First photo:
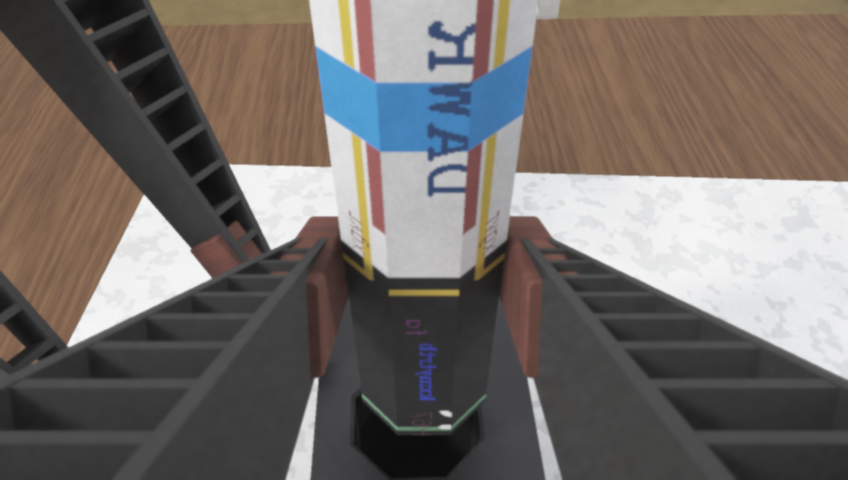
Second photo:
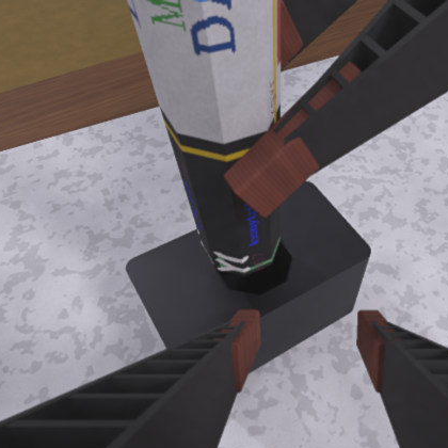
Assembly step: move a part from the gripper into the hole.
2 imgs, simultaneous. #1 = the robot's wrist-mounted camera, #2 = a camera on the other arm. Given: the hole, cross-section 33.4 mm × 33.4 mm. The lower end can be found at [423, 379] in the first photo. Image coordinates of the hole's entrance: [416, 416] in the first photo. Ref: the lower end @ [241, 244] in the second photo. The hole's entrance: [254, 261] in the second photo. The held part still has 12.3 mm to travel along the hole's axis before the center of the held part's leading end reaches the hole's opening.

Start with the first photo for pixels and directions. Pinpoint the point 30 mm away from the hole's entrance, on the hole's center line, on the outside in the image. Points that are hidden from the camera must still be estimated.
[416, 350]
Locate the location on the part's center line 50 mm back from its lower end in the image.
[423, 251]
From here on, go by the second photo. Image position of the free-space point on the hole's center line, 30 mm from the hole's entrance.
[246, 215]
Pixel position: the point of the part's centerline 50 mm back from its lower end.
[226, 138]
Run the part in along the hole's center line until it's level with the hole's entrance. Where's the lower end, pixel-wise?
[245, 261]
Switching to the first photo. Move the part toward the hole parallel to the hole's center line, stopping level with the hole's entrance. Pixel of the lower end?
[423, 404]
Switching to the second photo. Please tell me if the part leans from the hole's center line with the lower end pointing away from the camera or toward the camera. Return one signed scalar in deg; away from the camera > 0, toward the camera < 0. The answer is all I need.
-1
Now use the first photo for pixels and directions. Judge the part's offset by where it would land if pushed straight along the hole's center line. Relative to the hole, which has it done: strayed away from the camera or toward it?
away
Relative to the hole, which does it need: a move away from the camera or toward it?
toward
